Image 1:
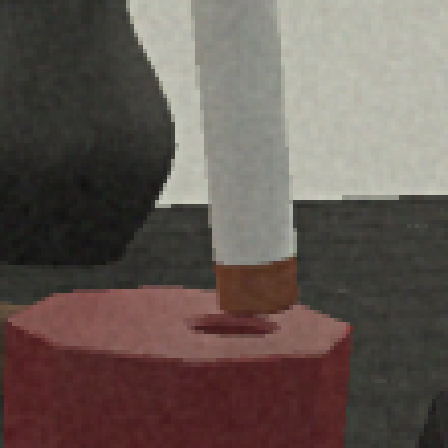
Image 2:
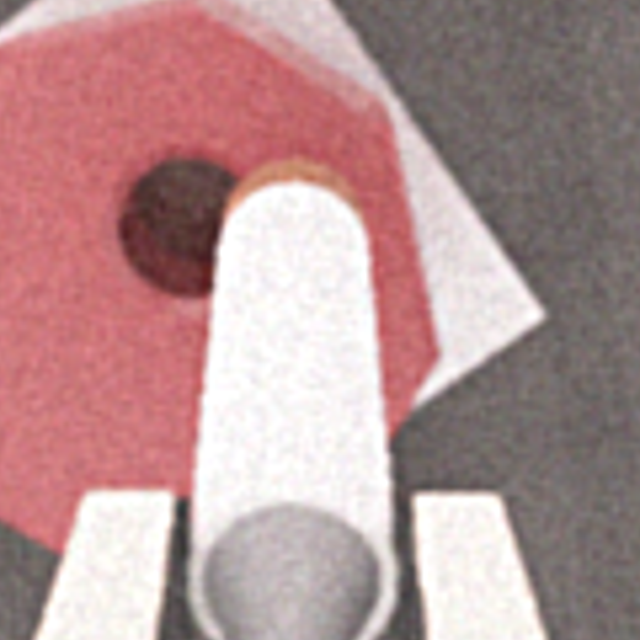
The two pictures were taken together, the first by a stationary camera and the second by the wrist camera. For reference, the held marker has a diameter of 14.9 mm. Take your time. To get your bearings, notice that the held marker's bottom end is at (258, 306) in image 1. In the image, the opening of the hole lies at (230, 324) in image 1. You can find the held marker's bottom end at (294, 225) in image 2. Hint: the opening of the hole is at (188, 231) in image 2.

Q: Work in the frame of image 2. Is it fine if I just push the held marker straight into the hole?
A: No. Tilt the held marker's tail end 9° up in the image, pivoting on its leading end. Shift the held marker 12 mm left and 2 mm down in the image. Then guide it straight in.
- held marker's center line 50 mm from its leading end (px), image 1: (236, 29)
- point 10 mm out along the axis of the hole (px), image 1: (233, 273)
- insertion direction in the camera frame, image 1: [-0.02, 0.95, 0.31]
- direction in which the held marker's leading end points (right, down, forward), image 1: [0.13, 0.94, 0.33]
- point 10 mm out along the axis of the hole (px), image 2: (182, 248)
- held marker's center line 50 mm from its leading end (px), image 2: (293, 415)
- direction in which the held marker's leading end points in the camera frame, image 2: [-0.01, -0.51, 0.86]
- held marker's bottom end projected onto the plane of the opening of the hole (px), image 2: (294, 216)
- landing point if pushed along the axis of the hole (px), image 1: (256, 338)
